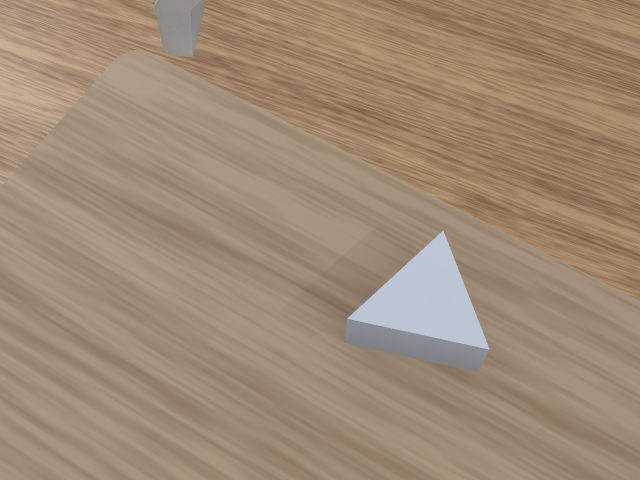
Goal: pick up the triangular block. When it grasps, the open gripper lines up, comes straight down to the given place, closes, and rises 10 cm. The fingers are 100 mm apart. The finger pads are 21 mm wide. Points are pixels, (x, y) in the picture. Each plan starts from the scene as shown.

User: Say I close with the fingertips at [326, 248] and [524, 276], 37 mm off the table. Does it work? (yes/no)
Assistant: no

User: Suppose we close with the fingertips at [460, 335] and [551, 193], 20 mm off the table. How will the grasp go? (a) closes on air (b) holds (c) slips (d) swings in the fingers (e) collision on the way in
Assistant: e

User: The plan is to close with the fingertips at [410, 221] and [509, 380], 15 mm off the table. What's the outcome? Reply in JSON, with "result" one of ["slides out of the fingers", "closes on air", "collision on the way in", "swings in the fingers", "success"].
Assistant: {"result": "success"}

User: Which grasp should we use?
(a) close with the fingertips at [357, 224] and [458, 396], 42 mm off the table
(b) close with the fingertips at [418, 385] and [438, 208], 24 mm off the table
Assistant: (b)
